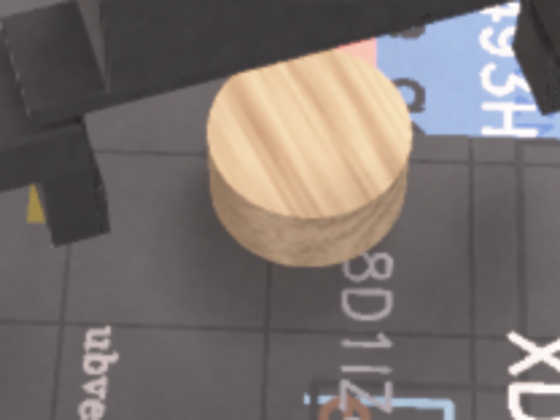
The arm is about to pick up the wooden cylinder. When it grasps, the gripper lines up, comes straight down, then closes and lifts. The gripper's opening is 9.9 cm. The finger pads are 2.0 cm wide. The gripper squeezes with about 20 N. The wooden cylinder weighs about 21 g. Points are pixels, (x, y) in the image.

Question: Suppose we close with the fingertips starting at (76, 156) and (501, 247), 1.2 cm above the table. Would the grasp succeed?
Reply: Yes.
